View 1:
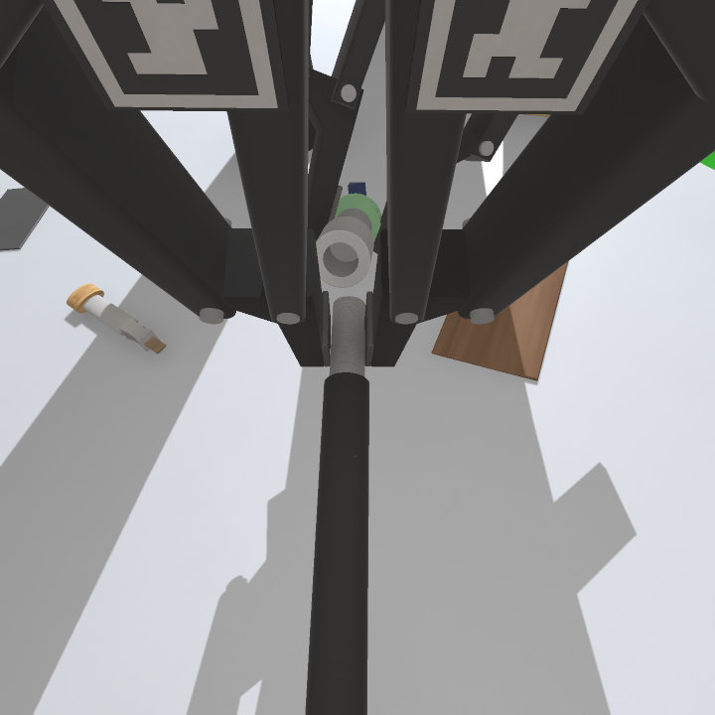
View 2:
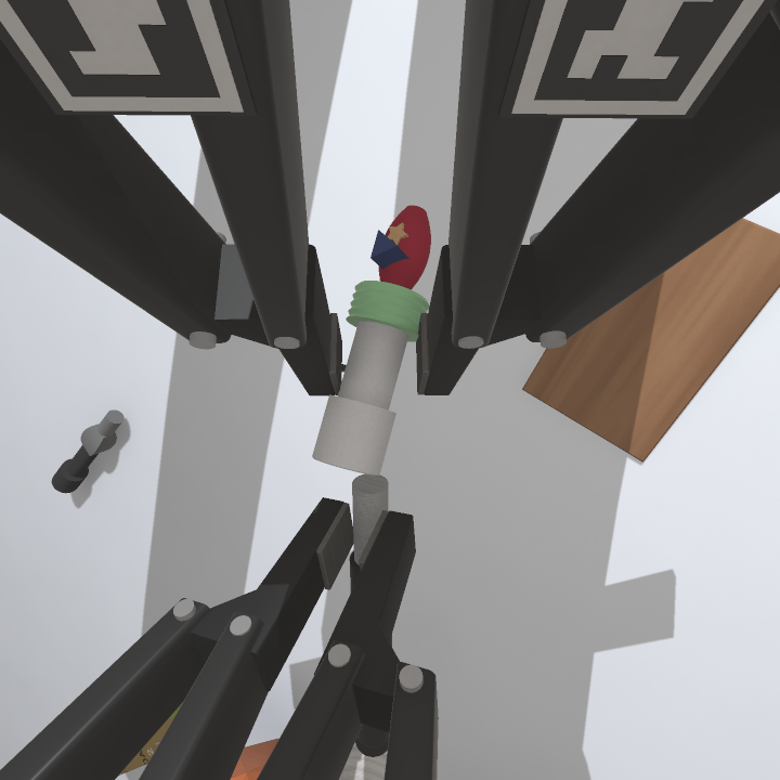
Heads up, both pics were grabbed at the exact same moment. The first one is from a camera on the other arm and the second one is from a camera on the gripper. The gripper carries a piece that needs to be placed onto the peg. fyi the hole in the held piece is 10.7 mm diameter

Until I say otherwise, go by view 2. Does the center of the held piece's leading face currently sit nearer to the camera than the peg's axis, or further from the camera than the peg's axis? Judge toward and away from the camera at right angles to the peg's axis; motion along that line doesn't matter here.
nearer
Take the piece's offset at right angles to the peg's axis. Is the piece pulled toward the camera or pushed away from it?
pulled
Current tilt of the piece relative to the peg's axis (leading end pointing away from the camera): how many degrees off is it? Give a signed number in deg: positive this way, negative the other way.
-27
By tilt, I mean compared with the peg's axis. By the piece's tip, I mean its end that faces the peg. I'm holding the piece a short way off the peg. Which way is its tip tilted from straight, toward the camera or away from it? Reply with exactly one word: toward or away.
toward
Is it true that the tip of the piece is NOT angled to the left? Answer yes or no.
no
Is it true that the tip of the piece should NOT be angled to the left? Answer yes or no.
yes
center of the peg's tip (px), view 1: [349, 305]
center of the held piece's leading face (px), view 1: [340, 260]
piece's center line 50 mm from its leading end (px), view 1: [356, 217]
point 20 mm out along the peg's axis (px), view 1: [350, 254]
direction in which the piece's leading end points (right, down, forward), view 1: [-0.09, 0.51, -0.86]
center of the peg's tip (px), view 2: [370, 483]
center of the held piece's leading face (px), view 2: [345, 466]
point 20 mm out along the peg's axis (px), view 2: [369, 418]
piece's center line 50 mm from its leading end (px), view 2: [396, 280]
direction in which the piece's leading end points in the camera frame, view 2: [-0.26, 0.96, -0.08]
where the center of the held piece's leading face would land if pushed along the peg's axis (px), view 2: [347, 499]
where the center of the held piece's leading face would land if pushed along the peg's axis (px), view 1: [339, 287]
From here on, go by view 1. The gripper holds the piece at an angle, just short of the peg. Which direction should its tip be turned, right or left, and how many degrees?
Right, 6 degrees
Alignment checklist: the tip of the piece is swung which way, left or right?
left
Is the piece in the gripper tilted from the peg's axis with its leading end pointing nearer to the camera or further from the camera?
nearer
